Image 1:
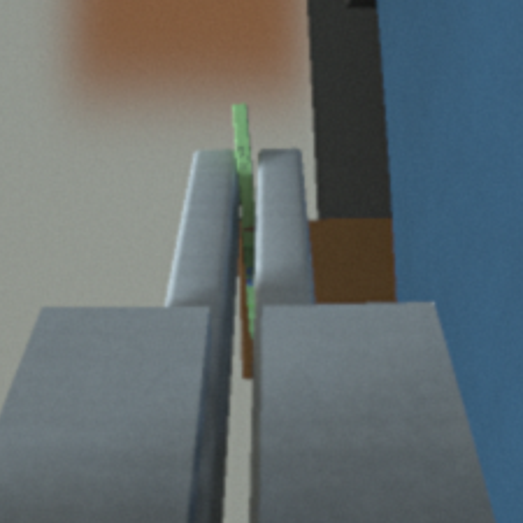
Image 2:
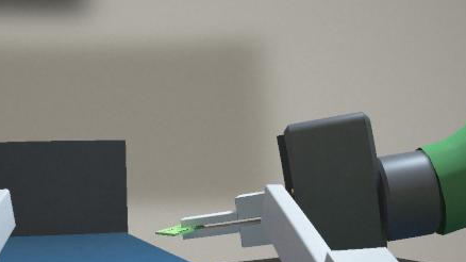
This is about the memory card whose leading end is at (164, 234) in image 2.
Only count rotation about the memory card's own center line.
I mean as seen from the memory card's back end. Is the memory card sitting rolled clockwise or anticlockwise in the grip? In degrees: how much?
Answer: 4 degrees anticlockwise

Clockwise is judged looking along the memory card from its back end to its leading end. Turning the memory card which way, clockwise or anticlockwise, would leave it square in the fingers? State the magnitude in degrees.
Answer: 4 degrees clockwise

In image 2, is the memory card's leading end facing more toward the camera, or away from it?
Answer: toward

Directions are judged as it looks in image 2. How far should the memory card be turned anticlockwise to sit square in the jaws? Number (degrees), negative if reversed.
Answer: 4
